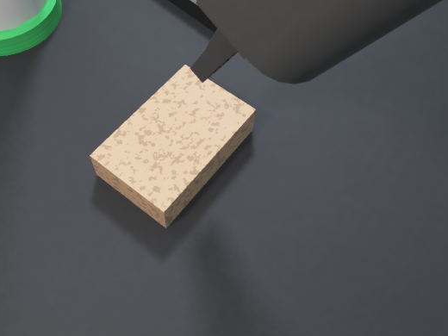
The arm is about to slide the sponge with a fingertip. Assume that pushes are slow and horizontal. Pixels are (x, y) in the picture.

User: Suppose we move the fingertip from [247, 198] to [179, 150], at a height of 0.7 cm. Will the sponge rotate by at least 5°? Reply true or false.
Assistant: false
